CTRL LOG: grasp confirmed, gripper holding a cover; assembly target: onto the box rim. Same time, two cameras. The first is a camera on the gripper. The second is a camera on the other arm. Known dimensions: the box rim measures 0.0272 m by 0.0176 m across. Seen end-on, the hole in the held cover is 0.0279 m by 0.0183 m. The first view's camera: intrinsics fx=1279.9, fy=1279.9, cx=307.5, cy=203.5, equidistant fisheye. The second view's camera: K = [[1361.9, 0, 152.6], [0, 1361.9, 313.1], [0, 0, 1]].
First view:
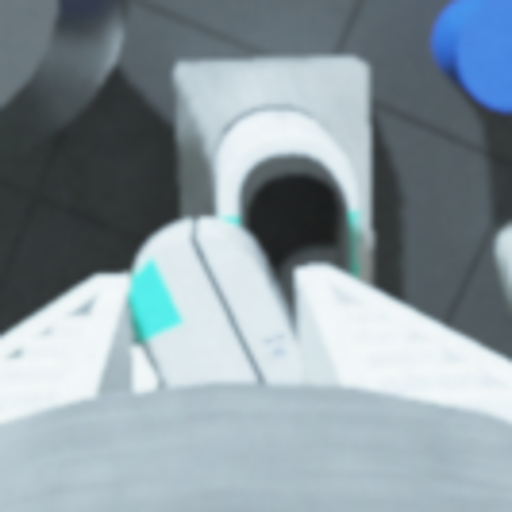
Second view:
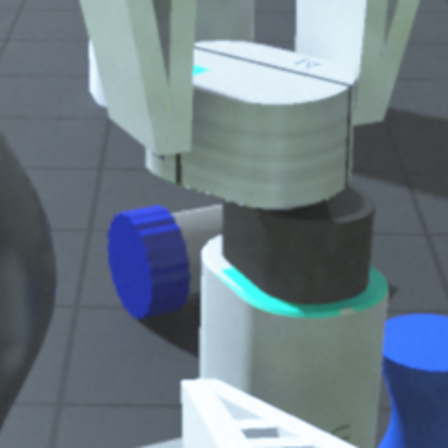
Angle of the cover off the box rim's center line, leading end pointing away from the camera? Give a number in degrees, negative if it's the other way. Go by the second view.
1
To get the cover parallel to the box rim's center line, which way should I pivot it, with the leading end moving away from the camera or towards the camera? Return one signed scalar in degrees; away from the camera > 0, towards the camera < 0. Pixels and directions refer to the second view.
-1
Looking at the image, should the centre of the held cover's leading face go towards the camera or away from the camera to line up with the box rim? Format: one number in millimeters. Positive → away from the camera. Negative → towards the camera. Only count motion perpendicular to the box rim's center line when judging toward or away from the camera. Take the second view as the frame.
13.2
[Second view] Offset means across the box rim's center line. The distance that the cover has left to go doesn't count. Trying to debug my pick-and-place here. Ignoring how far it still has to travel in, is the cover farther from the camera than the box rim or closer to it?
Closer
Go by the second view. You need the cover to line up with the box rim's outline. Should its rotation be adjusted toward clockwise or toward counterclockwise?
It should be adjusted toward clockwise.
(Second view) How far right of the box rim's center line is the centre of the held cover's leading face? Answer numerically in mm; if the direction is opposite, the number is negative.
-7.4
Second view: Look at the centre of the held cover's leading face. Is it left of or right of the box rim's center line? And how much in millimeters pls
left, 7.4 mm
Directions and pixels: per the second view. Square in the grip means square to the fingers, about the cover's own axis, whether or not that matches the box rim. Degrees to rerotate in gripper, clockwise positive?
+23°
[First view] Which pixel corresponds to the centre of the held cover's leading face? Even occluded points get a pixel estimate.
(216, 314)
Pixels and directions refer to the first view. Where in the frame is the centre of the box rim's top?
(295, 248)
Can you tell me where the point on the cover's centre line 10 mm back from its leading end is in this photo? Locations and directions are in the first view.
(215, 332)
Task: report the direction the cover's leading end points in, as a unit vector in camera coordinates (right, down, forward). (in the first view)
[-0.05, -0.18, 0.98]
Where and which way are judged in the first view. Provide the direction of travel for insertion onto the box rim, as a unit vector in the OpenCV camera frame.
[-0.08, -0.18, 0.98]
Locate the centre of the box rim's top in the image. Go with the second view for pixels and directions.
(297, 189)
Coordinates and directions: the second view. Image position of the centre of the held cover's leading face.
(246, 170)
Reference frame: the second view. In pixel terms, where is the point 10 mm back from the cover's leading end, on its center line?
(246, 101)
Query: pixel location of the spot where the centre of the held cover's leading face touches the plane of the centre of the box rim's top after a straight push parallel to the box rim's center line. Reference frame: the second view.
(244, 222)
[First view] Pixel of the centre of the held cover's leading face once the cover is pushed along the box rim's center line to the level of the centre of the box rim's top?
(215, 300)
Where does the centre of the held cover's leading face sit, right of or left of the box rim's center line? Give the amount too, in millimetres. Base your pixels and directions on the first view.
left, 12.7 mm
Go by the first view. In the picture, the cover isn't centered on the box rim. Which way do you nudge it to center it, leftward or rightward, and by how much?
Rightward, 12.7 mm
